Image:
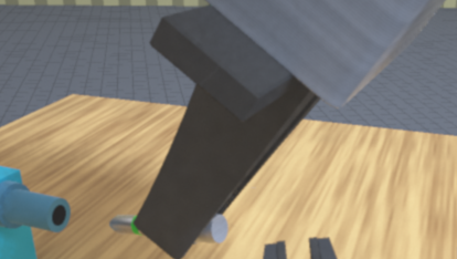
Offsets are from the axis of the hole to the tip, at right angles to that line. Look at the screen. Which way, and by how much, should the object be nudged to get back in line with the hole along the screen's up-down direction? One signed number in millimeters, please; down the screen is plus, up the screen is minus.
+1.0 mm
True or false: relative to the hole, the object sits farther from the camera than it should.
True
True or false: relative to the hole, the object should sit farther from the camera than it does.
False
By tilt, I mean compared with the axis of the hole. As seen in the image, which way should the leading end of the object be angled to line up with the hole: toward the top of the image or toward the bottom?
top
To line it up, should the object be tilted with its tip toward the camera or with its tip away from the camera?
Tilt it 12° with its tip toward the camera.
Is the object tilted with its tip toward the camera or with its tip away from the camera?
It's tilted 12° with its tip away from the camera.
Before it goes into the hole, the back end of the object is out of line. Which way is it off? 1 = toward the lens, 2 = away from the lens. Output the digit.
1
